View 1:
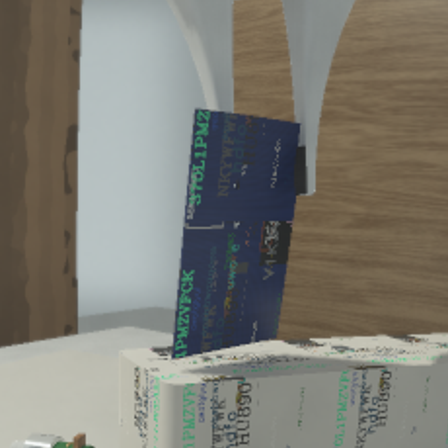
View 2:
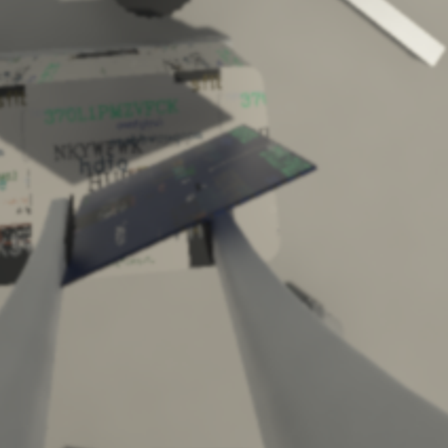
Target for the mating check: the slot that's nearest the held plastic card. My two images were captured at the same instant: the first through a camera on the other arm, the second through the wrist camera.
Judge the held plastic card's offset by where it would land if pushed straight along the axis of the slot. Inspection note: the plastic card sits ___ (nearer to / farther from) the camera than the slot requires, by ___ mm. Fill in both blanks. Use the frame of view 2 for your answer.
Nearer to, 12 mm
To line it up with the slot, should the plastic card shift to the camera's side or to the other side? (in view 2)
the other side
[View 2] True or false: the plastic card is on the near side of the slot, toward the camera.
True
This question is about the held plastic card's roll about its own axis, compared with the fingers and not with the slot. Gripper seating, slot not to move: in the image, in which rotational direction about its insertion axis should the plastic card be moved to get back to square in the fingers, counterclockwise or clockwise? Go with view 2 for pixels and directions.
Clockwise
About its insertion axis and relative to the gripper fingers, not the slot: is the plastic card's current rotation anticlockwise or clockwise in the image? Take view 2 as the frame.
anticlockwise
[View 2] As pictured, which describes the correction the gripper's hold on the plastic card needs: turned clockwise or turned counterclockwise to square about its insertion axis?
It needs to be turned clockwise.
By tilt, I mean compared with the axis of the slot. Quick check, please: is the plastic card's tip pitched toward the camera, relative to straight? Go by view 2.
No
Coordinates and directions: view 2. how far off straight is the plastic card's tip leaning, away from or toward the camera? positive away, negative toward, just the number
+9°
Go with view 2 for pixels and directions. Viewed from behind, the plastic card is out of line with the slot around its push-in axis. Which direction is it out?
Counterclockwise
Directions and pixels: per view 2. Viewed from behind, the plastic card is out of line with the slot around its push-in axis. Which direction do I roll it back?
Clockwise
